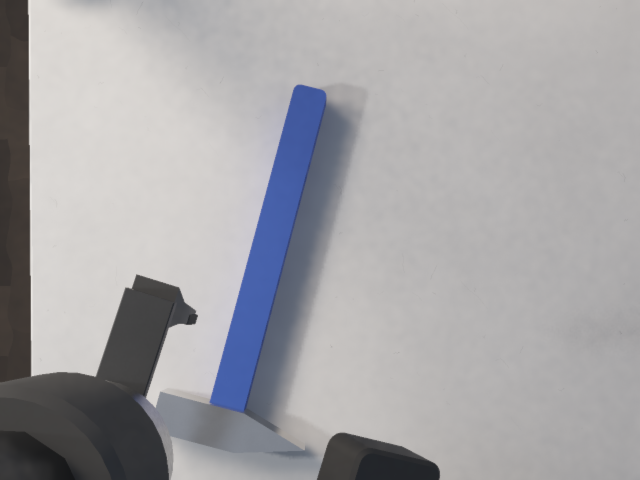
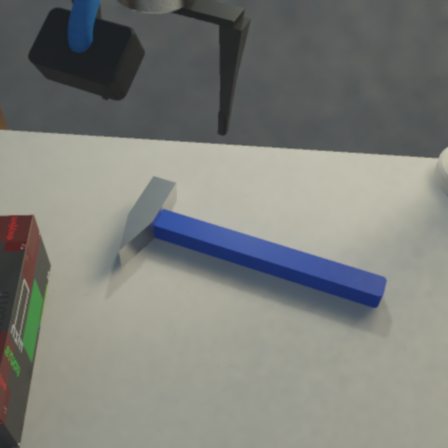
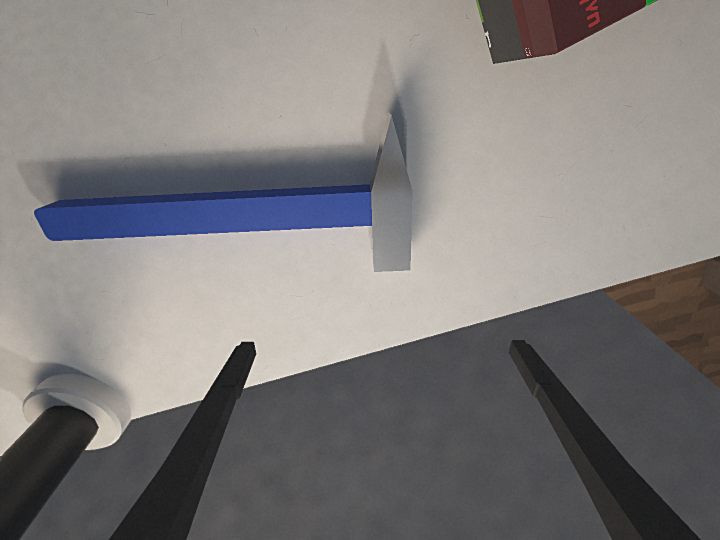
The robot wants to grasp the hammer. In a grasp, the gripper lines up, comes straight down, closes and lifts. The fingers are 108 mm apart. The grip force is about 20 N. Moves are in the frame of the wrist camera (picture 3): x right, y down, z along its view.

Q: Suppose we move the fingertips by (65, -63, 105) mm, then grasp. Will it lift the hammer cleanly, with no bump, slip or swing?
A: No
